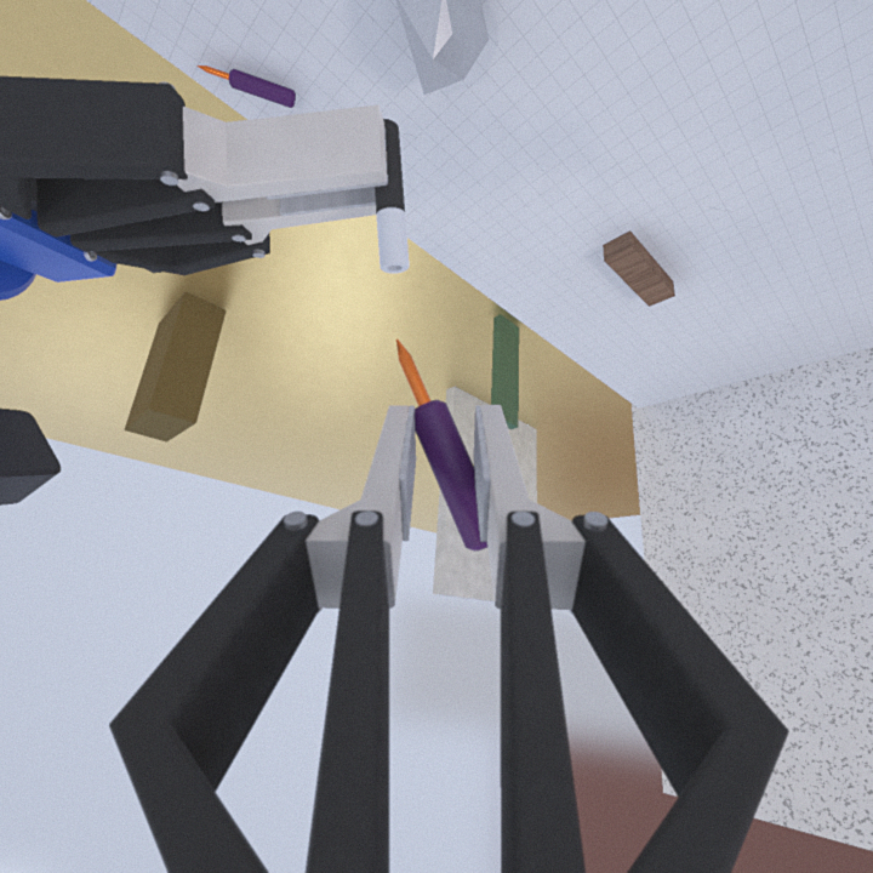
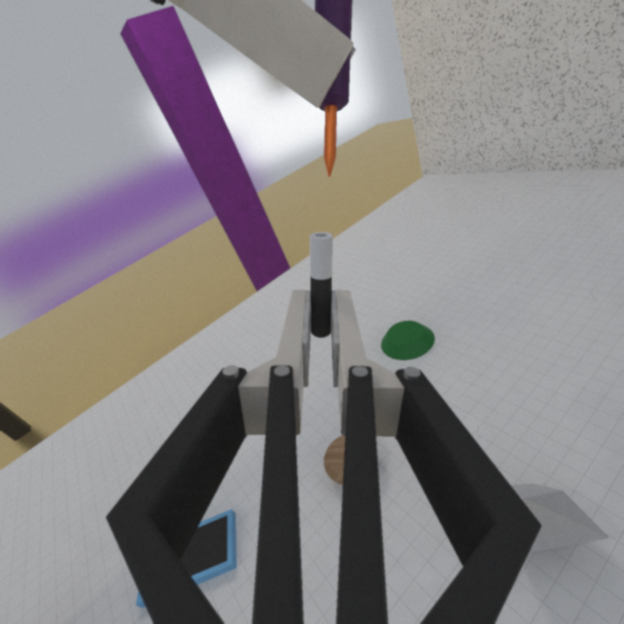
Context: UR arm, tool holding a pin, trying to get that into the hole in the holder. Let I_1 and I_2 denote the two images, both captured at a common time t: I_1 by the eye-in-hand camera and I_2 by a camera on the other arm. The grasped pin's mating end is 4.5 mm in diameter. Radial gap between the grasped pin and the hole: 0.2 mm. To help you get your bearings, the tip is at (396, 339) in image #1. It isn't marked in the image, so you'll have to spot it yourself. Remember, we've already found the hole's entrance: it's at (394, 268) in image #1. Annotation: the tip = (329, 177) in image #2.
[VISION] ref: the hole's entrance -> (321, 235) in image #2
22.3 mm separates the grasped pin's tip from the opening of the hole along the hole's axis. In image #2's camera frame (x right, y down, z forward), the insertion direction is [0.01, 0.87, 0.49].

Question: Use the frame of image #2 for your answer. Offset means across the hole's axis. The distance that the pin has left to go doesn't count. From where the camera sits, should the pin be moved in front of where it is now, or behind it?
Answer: behind

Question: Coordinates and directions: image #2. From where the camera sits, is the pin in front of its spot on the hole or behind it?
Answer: in front

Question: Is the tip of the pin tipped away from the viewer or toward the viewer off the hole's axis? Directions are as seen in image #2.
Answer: toward

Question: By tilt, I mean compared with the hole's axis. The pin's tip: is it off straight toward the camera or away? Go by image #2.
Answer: Toward, by 19°.

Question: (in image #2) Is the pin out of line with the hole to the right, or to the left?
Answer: right

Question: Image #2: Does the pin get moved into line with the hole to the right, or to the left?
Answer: left

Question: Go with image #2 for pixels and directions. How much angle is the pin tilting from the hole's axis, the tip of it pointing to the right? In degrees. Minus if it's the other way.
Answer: -1
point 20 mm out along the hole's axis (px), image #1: (399, 329)
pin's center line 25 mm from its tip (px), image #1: (427, 409)
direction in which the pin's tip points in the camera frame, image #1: [-0.40, -0.92, 0.07]
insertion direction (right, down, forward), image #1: [-0.08, -1.00, 0.05]
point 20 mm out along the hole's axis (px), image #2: (321, 182)
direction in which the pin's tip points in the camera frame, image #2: [-0.02, 0.98, 0.18]
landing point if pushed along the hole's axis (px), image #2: (328, 236)
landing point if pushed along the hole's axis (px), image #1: (392, 272)

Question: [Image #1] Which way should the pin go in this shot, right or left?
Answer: It should go right.

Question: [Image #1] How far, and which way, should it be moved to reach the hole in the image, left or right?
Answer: 1.0 mm right
